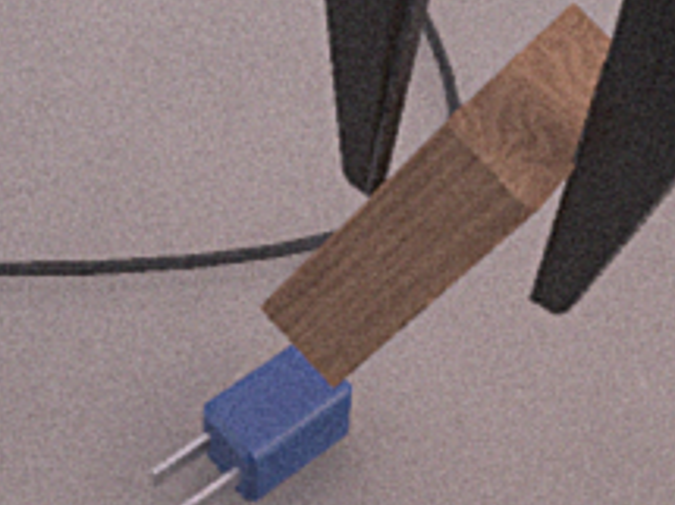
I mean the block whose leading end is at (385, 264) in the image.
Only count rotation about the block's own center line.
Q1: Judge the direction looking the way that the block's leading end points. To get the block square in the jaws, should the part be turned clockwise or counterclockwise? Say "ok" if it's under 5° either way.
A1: Clockwise

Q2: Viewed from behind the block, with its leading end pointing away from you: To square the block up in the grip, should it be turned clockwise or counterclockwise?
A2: Clockwise

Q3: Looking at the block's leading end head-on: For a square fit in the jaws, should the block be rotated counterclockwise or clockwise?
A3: Counterclockwise

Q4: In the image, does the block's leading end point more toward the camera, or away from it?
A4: Toward
